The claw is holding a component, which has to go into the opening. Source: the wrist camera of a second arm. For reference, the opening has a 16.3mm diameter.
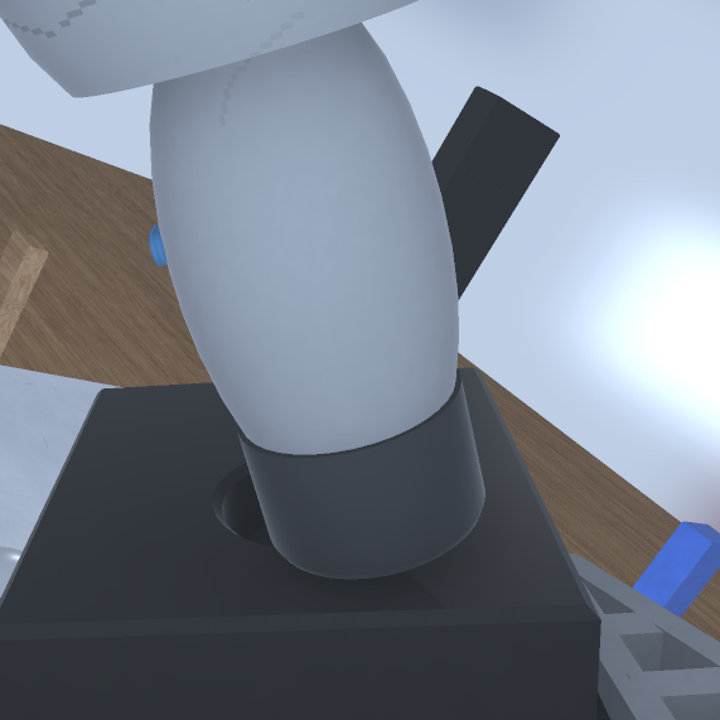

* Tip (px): [376, 515]
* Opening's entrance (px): [320, 492]
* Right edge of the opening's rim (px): [421, 489]
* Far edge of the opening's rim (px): [320, 449]
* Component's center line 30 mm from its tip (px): [270, 109]
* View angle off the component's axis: 58°
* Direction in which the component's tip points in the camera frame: [0.27, 0.90, 0.35]
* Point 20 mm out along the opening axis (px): [306, 254]
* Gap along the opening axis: 2 mm
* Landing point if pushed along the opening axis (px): [378, 542]

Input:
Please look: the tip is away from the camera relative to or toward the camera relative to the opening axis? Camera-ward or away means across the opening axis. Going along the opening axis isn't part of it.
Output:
Toward

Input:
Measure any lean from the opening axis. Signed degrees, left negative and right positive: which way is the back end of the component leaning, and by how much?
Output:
-11°

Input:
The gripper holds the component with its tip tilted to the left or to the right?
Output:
The tip is tilted to the right.

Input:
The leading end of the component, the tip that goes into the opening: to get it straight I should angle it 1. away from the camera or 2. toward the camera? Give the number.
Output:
2

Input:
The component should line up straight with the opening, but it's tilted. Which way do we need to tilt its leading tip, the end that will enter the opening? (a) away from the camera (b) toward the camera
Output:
b
